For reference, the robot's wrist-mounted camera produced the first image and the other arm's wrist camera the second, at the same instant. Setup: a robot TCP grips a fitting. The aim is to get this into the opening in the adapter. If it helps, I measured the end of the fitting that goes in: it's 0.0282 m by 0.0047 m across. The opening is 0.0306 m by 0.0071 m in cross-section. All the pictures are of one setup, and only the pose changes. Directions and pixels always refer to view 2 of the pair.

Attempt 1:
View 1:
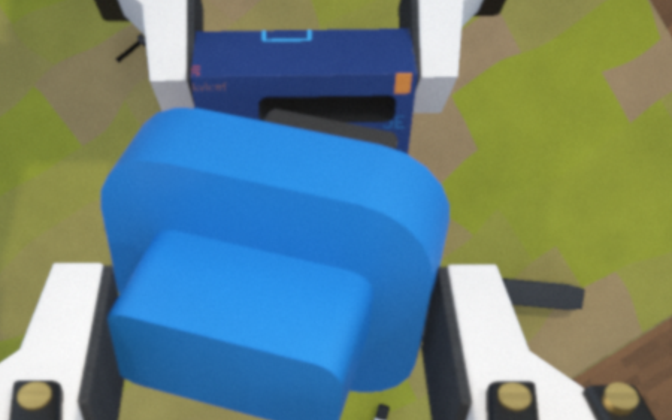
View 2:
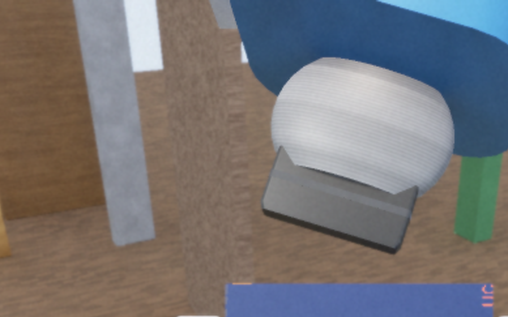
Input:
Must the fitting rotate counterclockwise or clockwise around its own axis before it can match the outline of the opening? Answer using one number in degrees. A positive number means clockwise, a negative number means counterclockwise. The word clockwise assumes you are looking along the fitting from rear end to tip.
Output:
-1

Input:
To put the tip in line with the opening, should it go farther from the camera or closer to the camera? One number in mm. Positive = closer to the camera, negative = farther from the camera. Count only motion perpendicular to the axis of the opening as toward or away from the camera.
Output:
-3.2

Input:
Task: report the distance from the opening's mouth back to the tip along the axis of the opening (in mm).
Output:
11.6 mm

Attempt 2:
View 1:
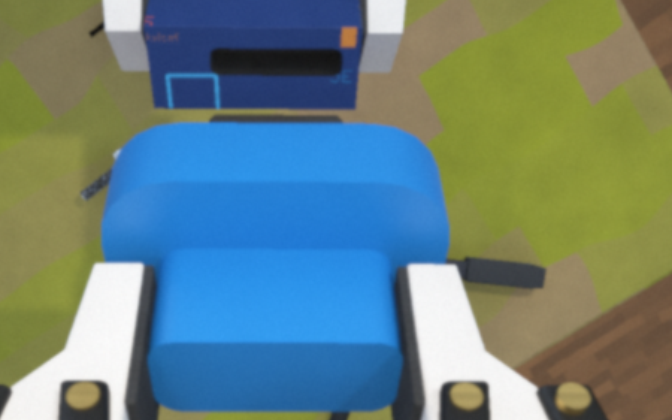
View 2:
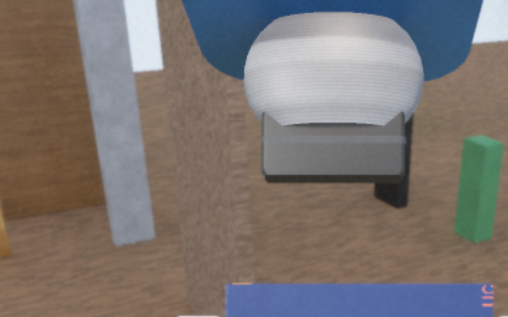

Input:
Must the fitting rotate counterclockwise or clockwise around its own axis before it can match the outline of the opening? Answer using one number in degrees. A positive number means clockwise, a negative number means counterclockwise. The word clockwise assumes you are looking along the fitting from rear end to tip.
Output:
0

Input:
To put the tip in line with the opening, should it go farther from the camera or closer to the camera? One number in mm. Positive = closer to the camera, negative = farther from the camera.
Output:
0.0

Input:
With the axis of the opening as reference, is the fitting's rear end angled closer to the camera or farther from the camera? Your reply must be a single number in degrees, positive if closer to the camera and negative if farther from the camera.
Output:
0

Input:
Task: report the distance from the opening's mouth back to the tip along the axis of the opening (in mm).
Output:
23.3 mm

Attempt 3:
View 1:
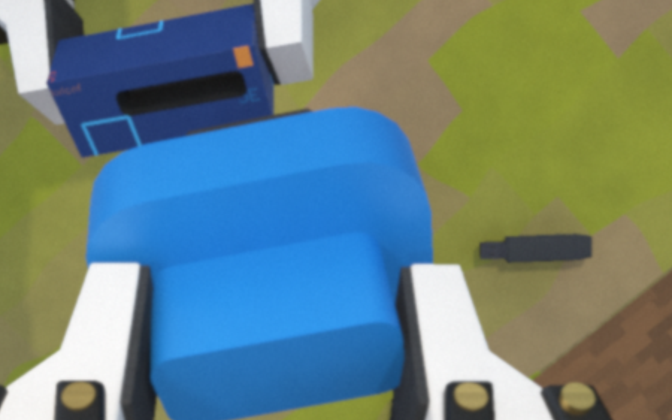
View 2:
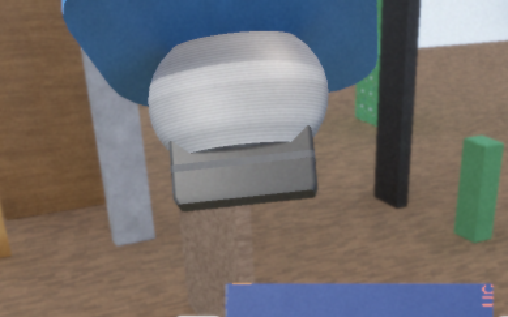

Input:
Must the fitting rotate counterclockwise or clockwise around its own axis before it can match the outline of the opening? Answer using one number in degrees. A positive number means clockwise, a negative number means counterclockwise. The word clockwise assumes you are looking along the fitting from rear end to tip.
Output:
-2

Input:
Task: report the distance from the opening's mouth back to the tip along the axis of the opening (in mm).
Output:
18.6 mm

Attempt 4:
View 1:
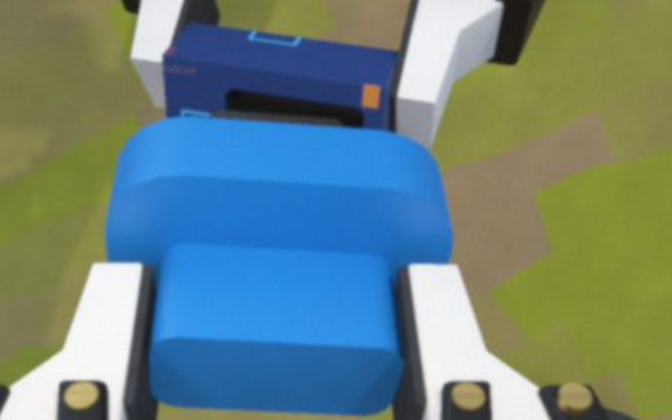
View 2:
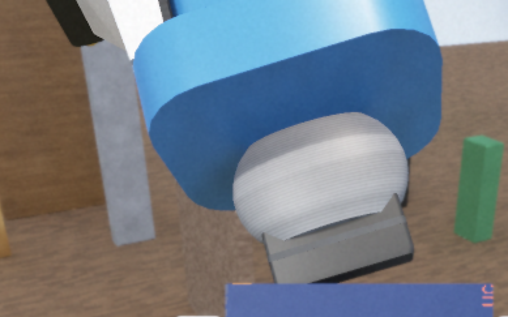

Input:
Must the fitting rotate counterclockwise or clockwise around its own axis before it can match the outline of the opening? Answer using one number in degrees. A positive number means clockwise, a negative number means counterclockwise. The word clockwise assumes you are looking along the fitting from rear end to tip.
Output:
-5

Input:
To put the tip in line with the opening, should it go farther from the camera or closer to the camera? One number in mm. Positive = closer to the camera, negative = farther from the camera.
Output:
0.8

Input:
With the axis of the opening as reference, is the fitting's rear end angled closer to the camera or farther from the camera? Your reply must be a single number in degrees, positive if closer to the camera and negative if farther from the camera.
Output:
-8

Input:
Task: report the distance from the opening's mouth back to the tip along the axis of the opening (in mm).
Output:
4.0 mm
